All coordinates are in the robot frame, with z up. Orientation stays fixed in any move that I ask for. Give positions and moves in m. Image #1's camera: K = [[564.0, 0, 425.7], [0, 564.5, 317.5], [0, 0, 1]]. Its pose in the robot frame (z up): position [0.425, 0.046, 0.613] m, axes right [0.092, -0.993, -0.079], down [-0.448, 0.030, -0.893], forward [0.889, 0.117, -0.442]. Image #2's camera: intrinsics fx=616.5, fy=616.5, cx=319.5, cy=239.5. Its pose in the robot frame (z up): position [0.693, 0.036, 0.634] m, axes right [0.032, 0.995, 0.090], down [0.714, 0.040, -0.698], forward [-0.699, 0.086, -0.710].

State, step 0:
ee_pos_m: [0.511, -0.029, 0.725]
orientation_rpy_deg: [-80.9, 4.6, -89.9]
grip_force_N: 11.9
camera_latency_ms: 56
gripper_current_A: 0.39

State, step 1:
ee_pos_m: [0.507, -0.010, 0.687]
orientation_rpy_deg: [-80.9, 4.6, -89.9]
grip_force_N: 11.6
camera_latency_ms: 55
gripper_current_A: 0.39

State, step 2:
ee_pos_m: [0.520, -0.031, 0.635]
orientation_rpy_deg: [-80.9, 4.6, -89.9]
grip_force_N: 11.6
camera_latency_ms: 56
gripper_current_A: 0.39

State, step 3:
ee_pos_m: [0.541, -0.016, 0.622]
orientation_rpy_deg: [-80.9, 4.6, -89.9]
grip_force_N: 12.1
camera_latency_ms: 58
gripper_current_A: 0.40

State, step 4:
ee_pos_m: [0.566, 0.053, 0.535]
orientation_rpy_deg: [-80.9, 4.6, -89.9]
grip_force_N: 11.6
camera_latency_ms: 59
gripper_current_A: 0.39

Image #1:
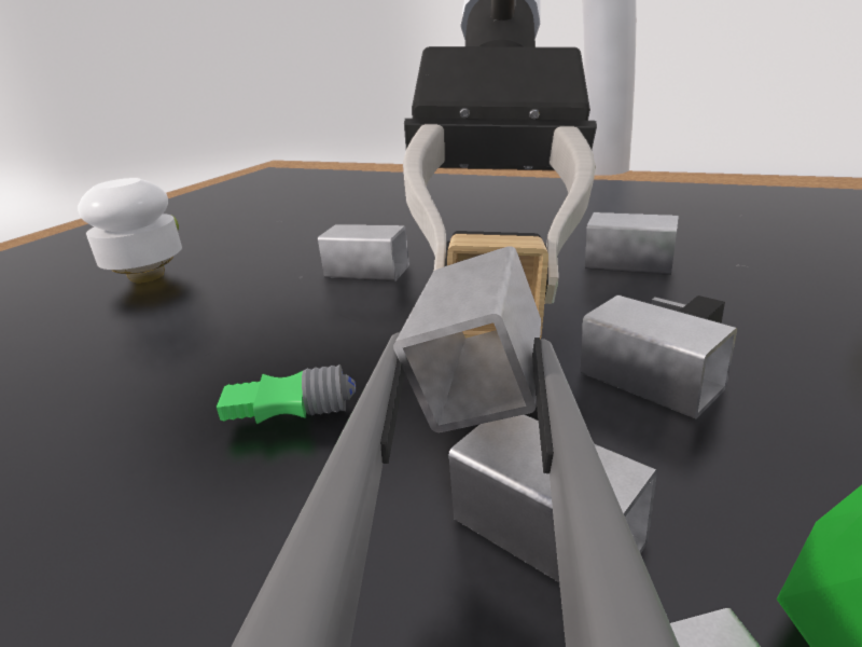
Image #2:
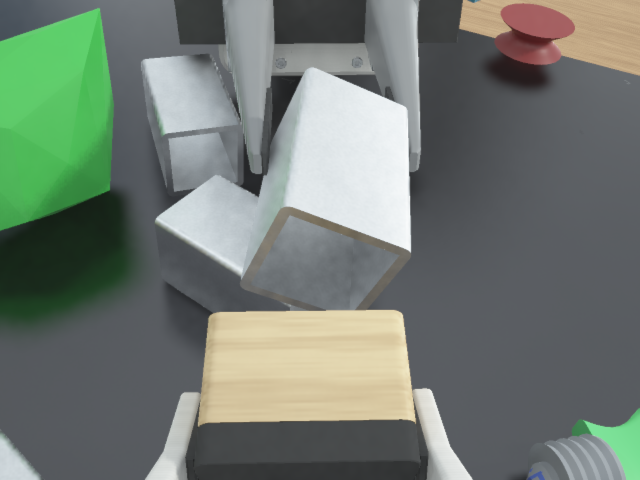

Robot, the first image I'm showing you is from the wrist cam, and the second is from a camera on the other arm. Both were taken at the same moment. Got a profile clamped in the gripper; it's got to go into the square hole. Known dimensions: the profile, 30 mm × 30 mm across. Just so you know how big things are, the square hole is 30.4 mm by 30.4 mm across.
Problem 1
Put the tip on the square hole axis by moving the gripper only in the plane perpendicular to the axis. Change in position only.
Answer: [-0.001, -0.003, -0.005]
